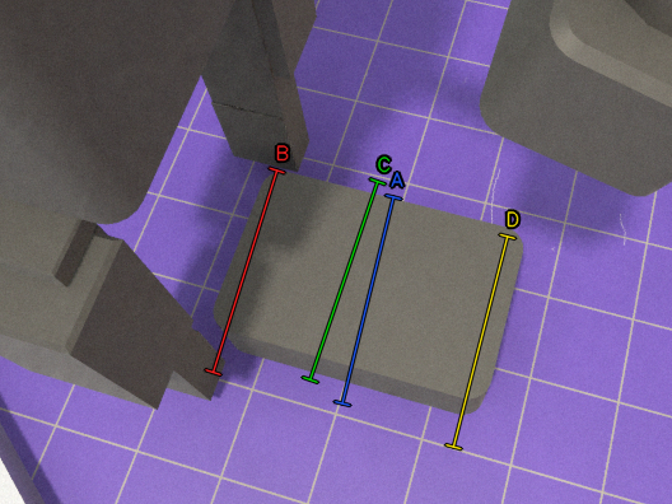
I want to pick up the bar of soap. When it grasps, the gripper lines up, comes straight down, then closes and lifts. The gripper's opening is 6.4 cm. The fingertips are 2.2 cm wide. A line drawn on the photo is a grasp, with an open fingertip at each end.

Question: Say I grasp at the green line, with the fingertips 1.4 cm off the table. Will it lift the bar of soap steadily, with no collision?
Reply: Yes.
